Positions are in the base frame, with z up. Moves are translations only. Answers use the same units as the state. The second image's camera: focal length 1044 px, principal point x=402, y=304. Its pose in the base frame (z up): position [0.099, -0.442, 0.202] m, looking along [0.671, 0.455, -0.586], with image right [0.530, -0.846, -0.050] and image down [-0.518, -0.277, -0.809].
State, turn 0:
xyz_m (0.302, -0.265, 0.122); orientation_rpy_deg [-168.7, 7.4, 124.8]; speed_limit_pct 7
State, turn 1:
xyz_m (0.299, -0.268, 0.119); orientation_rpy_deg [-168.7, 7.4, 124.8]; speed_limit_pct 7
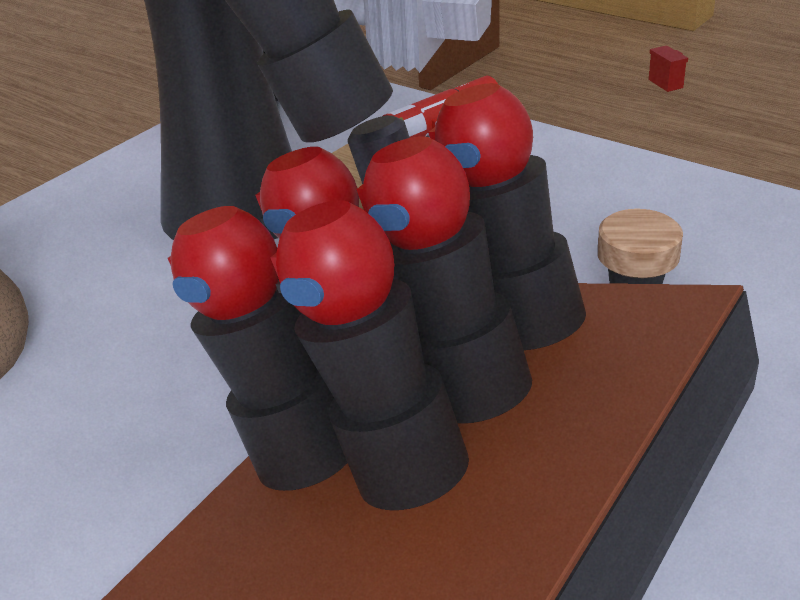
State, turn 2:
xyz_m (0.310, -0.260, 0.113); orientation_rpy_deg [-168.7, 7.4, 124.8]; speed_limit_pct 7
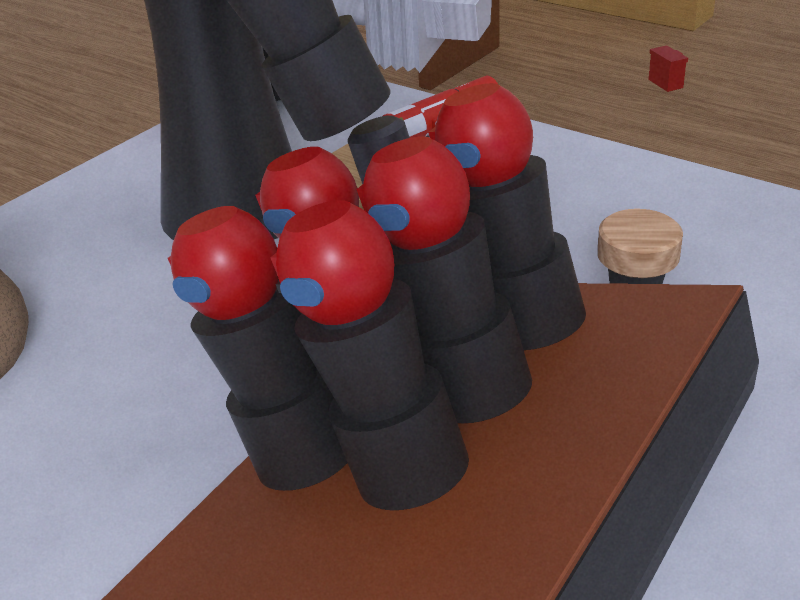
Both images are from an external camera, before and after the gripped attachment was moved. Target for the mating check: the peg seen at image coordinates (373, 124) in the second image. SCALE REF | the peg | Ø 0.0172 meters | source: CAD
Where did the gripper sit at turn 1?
(0.299, -0.268, 0.119)

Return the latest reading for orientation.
[-168.7, 7.4, 124.8]

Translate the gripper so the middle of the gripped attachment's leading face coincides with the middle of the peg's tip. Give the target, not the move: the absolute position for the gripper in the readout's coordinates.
(0.313, -0.267, 0.110)
